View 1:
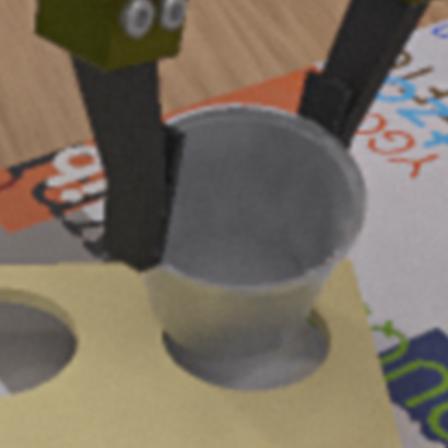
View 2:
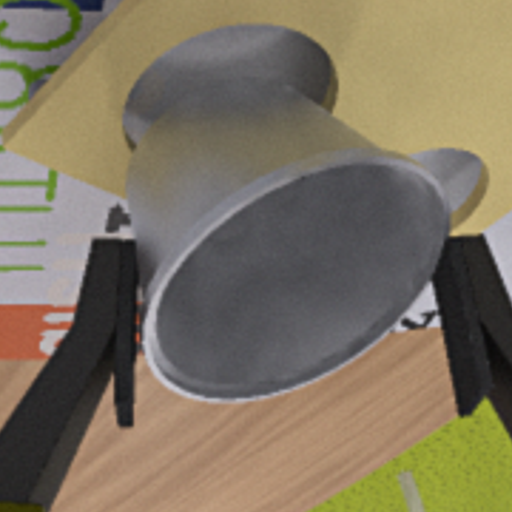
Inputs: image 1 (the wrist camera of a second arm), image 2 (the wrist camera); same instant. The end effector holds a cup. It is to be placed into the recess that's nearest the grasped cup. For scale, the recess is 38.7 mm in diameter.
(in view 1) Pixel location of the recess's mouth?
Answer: (245, 334)
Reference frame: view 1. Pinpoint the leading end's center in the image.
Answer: (229, 295)
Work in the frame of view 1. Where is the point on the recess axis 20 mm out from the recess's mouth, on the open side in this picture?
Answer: (253, 261)
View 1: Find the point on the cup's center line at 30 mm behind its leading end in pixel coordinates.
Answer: (240, 199)
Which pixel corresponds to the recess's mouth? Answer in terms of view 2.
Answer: (232, 110)
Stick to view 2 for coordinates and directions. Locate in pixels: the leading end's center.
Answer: (225, 165)
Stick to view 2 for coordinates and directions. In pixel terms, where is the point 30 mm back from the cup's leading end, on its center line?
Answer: (301, 285)
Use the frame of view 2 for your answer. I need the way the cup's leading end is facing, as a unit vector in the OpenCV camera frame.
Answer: [-0.35, -0.55, 0.76]
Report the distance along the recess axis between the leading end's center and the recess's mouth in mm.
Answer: 5.7 mm
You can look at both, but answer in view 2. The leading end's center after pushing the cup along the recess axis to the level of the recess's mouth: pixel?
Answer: (218, 142)
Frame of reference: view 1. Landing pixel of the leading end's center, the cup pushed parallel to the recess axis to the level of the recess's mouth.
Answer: (227, 315)
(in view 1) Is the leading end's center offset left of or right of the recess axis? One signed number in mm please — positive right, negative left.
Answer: -4.6
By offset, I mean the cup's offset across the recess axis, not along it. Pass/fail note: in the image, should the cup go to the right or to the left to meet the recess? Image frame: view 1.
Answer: To the right
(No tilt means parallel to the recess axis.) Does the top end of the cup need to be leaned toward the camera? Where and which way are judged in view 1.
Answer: No
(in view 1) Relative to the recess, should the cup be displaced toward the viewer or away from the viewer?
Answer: Toward the viewer
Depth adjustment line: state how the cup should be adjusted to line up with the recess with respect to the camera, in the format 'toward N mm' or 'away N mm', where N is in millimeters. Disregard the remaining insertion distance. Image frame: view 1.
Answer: toward 6.6 mm
